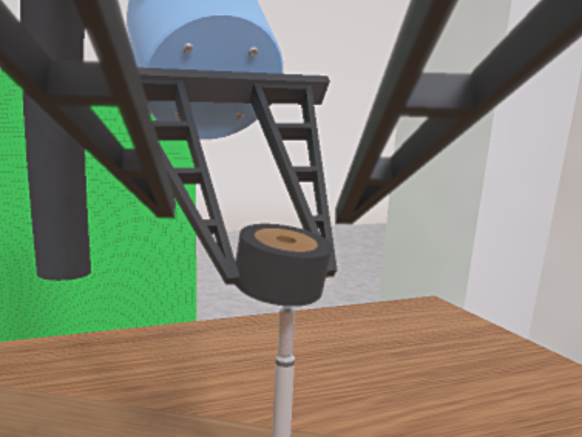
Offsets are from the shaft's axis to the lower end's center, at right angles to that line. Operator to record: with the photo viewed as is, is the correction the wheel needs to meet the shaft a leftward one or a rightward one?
Rightward
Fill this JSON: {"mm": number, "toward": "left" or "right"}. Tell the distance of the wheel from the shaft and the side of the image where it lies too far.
{"mm": 4.8, "toward": "left"}
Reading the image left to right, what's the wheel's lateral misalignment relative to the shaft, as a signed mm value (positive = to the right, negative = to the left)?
-4.8 mm
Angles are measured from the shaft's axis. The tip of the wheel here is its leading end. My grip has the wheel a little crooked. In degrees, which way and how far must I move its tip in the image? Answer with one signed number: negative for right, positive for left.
-8°
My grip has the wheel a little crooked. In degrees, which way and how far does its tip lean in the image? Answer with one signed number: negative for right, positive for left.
8°
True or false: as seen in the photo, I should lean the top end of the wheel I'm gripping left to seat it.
True
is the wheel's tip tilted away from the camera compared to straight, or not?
yes
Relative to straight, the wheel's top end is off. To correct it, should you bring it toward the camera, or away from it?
away
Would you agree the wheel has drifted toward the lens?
Yes
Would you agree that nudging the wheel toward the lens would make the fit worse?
Yes
